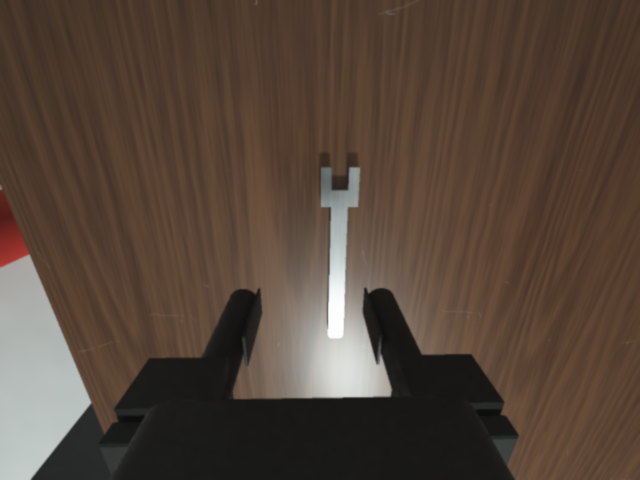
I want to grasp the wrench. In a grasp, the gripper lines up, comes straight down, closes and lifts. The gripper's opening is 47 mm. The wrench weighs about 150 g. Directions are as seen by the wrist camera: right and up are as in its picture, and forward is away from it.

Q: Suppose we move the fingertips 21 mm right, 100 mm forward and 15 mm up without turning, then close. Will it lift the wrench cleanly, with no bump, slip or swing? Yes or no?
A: No

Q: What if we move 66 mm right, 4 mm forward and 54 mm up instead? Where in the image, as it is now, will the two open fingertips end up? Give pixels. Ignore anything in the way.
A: (403, 184) and (500, 184)

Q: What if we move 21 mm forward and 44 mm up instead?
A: (269, 209) and (357, 209)

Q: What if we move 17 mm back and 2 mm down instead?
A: (253, 315) and (369, 314)

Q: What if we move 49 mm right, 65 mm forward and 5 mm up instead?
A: (351, 272) and (419, 272)
